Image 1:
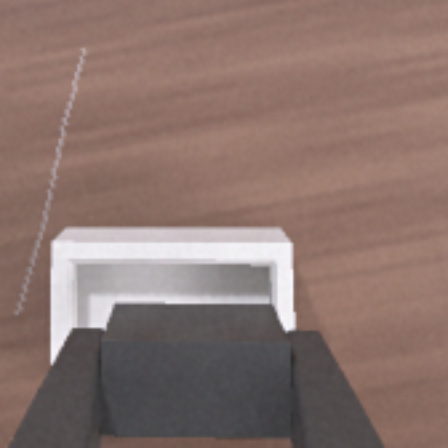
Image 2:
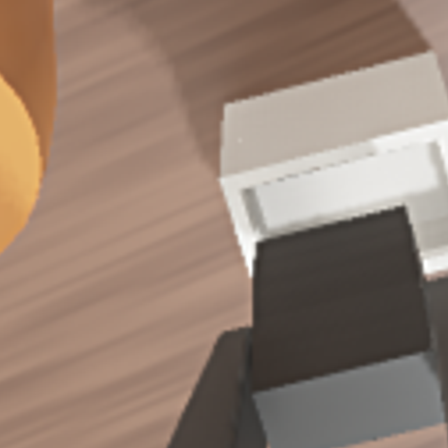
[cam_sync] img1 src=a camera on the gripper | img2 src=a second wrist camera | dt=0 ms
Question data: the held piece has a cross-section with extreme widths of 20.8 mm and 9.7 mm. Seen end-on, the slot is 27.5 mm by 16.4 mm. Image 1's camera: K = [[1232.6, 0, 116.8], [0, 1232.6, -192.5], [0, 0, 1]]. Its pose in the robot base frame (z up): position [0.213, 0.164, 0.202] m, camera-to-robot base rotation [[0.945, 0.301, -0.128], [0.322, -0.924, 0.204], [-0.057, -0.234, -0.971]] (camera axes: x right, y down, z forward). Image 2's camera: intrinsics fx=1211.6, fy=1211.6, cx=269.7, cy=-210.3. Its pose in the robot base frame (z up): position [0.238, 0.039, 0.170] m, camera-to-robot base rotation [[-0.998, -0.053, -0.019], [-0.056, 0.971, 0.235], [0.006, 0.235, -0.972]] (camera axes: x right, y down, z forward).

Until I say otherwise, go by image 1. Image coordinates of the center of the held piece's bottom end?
[194, 342]
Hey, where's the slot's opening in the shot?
[171, 328]
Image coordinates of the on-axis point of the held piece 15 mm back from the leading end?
[195, 365]
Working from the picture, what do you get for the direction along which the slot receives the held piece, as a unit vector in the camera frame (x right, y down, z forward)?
[0.06, 0.23, 0.97]
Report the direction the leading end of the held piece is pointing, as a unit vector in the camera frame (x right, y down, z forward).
[0.05, 0.24, 0.97]
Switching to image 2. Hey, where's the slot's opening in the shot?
[357, 218]
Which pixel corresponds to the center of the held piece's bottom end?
[338, 253]
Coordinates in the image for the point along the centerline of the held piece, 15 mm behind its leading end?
[345, 329]
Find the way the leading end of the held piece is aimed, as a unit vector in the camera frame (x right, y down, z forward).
[0.00, -0.24, 0.97]
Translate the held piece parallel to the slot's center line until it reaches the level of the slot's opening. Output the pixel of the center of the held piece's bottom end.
[335, 220]
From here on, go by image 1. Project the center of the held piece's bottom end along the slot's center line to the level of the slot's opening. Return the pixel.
[193, 332]
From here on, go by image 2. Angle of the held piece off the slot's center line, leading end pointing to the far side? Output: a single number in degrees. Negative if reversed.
0
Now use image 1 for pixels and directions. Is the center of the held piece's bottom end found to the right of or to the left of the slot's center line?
Right
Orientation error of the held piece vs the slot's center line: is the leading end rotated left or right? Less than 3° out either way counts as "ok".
ok
